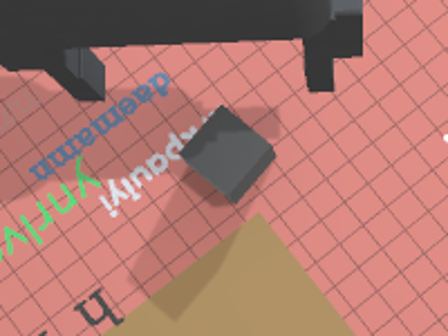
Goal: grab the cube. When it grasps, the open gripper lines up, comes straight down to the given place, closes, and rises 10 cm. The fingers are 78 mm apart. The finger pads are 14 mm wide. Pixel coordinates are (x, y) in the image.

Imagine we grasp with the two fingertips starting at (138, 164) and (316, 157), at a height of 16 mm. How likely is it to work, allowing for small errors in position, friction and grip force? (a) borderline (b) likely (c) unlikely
b
